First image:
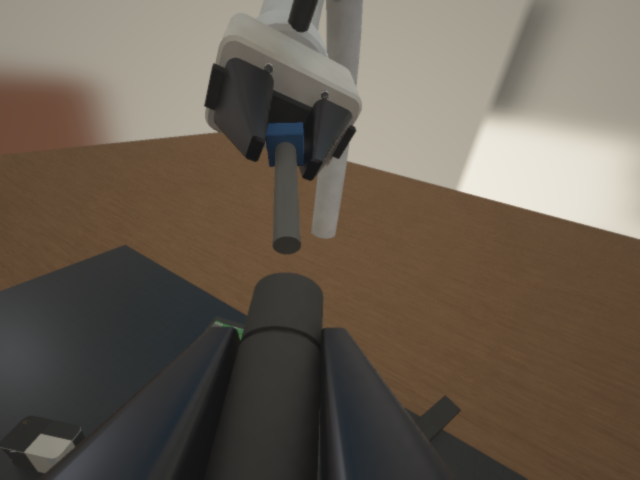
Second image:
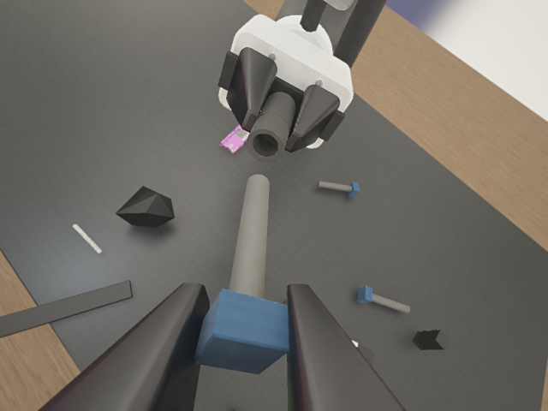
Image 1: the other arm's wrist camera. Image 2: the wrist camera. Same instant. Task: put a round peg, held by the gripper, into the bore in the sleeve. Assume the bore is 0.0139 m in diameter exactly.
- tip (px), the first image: (286, 245)
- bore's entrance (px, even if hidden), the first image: (288, 295)
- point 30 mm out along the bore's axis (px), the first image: (297, 232)
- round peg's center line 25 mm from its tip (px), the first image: (286, 200)
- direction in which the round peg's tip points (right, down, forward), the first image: [0.08, 0.76, -0.65]
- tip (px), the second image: (258, 183)
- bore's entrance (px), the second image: (264, 146)
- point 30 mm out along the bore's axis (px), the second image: (250, 181)
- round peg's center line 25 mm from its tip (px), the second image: (254, 219)
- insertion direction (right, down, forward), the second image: [0.19, -0.69, 0.70]
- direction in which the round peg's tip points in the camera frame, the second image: [0.01, -0.64, 0.77]
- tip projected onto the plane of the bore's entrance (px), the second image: (269, 153)
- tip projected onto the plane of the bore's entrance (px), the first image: (276, 301)
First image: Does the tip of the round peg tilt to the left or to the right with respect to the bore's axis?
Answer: right
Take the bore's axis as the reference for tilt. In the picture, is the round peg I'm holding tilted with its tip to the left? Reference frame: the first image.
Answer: No
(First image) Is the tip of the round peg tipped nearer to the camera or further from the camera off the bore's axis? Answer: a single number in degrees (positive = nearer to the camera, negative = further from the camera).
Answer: -8
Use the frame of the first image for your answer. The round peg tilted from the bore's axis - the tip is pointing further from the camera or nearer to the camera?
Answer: further
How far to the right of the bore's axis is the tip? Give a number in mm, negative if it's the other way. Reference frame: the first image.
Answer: -3
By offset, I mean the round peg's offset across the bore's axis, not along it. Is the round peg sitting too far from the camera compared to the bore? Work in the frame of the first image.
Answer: Yes
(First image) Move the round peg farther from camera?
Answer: No
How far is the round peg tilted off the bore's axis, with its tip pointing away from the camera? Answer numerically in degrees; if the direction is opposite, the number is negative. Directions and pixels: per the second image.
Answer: 8
